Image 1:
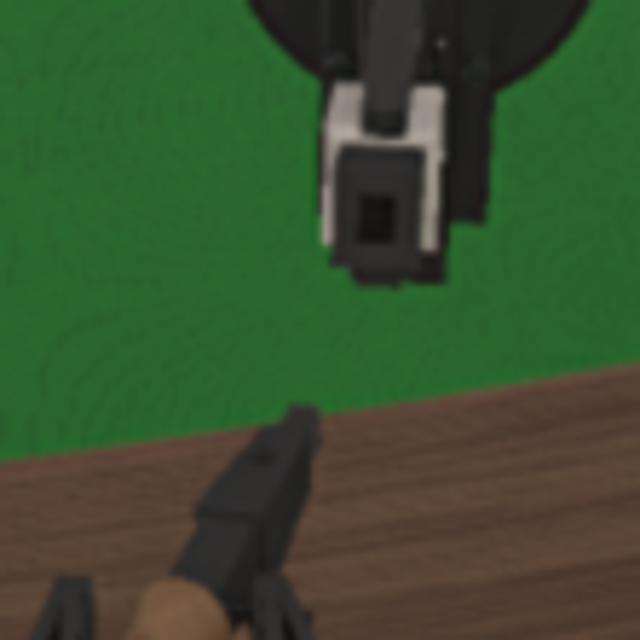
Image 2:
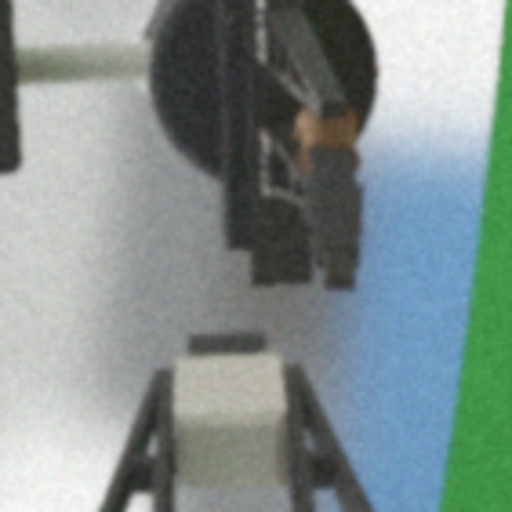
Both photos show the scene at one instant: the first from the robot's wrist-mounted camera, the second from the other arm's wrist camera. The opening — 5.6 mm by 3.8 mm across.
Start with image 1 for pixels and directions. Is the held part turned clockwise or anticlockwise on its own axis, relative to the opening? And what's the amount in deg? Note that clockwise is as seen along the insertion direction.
Can't tell exactly from this view: somewhere between 12° clockwise and 18° anticlockwise. A closer look or another angle would help.
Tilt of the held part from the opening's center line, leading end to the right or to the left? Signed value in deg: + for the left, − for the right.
-12
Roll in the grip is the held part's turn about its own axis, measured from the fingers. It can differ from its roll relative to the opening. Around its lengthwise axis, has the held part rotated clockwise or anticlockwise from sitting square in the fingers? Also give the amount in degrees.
Hard to tell from this view: somewhere between 14° clockwise and 16° anticlockwise. A closer look or another angle would help.
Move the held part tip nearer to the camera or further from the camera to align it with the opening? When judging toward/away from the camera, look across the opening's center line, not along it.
Nearer
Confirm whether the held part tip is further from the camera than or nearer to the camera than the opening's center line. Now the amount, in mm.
Further, 18.7 mm
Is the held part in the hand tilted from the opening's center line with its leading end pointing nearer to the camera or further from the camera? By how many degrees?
Nearer, 5°
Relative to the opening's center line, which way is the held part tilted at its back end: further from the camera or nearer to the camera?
Further
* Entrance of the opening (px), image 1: (376,220)
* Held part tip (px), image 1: (307,423)
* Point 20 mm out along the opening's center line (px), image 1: (364,304)
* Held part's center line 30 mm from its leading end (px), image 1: (206,596)
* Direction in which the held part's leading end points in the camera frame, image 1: [0.36, -0.38, 0.85]
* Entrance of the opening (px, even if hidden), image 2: (227,360)
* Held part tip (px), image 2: (340,284)
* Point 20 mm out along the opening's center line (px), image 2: (225,296)
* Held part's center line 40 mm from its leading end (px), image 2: (329,146)
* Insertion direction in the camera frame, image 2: [0.03, 0.30, -0.95]
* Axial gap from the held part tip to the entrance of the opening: 12.2 mm
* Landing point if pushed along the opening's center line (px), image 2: (349,322)
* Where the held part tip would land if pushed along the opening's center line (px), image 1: (318,367)
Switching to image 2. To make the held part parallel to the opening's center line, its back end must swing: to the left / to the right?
Left
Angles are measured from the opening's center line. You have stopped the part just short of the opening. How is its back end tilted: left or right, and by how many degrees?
Right, 5°
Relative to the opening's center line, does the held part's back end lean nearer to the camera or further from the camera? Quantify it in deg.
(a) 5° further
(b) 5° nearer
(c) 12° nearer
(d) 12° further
c
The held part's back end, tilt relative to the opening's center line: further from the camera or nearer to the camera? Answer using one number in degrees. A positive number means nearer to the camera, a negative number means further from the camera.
12
